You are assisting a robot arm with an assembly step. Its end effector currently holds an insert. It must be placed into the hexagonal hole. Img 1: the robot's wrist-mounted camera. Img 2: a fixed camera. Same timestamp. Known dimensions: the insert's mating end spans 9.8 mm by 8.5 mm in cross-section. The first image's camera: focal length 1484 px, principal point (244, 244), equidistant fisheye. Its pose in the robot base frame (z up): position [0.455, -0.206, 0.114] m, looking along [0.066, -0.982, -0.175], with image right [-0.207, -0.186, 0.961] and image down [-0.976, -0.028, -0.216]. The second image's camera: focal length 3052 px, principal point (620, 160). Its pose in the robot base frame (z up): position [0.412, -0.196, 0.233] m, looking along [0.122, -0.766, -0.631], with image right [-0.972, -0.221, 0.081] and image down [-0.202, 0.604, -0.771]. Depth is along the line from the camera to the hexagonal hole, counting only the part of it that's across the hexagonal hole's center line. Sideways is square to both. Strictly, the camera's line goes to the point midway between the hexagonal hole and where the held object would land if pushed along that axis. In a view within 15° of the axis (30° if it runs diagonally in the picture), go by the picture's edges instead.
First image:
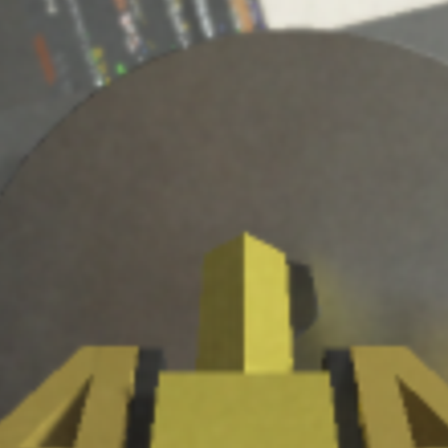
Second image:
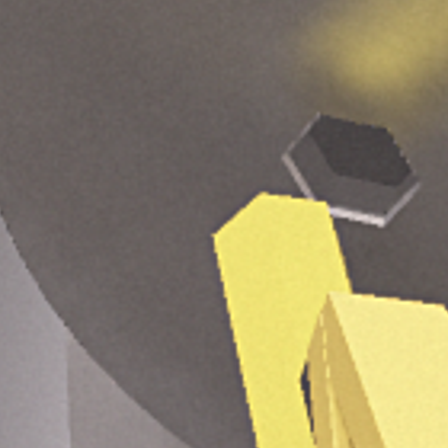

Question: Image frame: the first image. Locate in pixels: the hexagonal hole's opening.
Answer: (273, 300)

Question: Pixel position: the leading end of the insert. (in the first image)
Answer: (244, 275)

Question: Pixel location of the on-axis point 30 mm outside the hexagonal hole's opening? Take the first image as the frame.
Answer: (217, 303)

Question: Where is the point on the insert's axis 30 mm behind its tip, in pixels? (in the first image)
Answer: (244, 416)

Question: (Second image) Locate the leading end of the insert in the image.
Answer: (278, 243)

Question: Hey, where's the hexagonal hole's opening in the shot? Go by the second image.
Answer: (351, 170)

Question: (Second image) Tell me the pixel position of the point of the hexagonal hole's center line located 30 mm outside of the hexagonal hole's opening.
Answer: (221, 441)

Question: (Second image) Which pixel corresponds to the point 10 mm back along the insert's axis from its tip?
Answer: (298, 327)

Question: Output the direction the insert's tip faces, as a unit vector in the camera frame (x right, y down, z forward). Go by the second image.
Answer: [-0.23, -0.57, 0.79]

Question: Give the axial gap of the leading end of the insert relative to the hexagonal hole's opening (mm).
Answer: 8.4 mm

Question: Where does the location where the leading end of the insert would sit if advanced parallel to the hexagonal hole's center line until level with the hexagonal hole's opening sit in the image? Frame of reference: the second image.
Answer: (312, 173)

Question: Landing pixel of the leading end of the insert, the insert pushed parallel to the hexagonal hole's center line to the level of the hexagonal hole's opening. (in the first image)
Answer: (258, 276)

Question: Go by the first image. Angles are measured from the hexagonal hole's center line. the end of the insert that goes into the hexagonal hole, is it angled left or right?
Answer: left

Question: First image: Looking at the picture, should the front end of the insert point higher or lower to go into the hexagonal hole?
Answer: lower

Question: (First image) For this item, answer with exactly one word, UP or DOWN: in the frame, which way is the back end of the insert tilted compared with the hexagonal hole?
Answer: DOWN

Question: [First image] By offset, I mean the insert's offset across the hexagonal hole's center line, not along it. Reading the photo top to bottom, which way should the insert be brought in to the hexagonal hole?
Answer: Toward the bottom

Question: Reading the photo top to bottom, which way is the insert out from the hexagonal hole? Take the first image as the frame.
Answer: Toward the top

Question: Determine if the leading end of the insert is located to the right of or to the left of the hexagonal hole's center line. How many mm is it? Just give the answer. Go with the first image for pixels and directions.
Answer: left, 1.7 mm

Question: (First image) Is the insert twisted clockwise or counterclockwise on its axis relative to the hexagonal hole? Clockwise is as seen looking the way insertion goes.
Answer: clockwise
